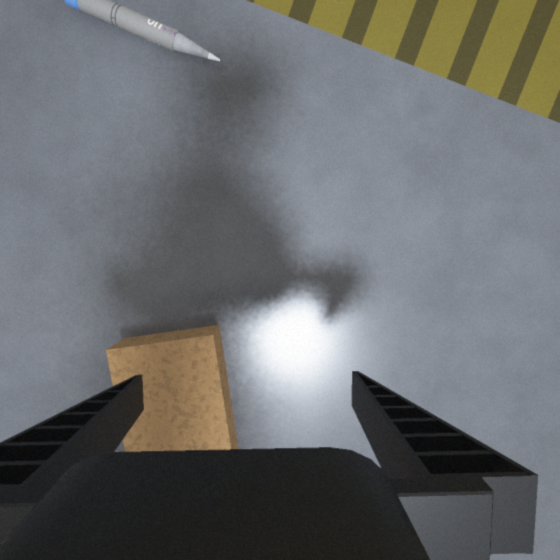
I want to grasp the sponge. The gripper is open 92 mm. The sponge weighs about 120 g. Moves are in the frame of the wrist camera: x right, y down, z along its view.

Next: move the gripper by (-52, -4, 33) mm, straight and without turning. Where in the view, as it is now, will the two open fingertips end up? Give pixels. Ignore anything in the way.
(68, 366) and (243, 363)

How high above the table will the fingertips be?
39 mm

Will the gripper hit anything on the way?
No
